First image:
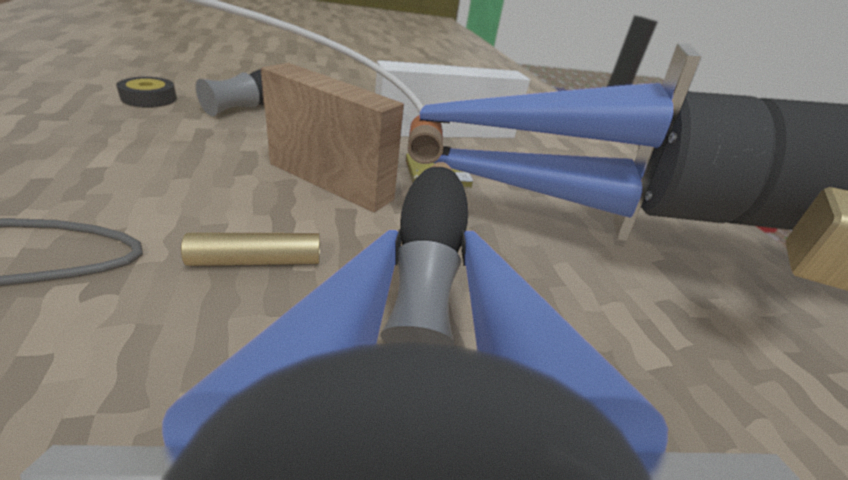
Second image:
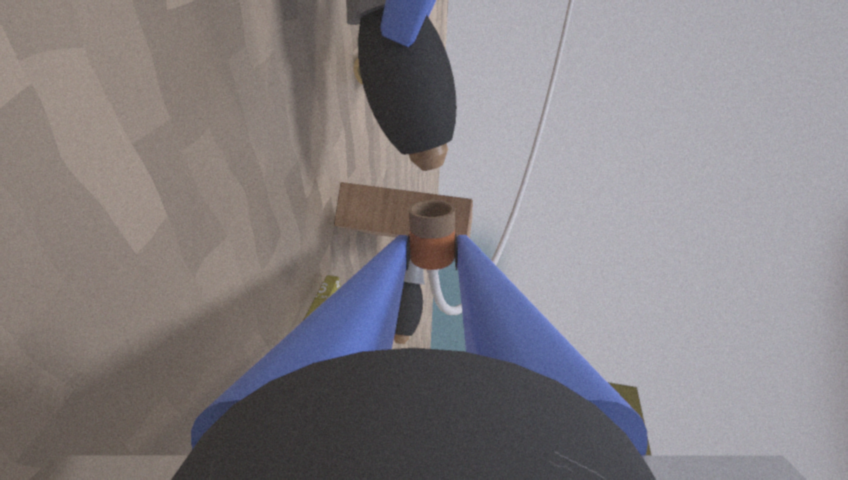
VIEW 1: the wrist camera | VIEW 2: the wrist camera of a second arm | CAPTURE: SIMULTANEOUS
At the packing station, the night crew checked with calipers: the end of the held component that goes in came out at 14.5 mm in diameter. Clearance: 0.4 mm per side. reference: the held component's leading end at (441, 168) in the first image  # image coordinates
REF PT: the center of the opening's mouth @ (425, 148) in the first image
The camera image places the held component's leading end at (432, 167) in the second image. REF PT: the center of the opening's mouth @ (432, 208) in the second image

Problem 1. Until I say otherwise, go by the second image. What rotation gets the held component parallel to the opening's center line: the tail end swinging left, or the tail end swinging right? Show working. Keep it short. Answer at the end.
Leading end at (432, 167)
30 mm back along its center line: (409, 84)
If it were straight, that would be at (432, 81)
The difference has a component of 23.3 px left
At about 2.94 px/mm, that's 23.3 / 2.94 = 7.9 mm
Its tail end leans asin(7.9 / 30) = 15° that way, so its leading end points right
=> Right
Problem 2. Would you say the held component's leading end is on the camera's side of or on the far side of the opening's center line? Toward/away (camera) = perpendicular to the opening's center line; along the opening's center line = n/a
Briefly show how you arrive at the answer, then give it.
The second image: leading end at (432, 167), opening at (432, 208)
The first image: leading end at (441, 168), opening at (425, 148)
Let g be the gap along the axis, d the offset away from the second image's camera, and s the offset to the right in the second image
s ≈ 0.4 mm
In the second image it looks 15.3 mm out along the axis: 0.92 g + 0.4 d = 15.3
In the first image it looks 8.8 mm across the axis (right is positive): -1.0 d - 0.09 s = 8.8
Solving: g = 20.5 mm, d = -8.8 mm
=> Camera's side
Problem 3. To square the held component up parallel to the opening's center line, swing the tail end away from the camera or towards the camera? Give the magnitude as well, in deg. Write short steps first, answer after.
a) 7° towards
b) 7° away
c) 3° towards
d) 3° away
If it were straight, the held component would be seen about 72° from end-on
It's seen about 79° from end-on
Its tail end leans 79 - 72 = 7° away from the camera, so its leading end points towards the camera
=> a
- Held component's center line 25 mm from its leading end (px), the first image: (435, 207)
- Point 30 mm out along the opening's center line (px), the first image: (423, 179)
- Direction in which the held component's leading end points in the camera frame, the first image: [0.11, -0.82, 0.57]
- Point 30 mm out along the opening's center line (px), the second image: (431, 135)
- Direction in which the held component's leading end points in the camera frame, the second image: [0.27, 0.90, 0.34]
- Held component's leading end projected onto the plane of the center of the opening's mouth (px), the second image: (433, 217)
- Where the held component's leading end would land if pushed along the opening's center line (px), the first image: (441, 148)
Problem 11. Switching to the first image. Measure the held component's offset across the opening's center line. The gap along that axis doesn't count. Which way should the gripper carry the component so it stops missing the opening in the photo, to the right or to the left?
It should carry it to the left.
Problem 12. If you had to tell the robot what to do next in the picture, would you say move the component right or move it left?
I'd say move it left.
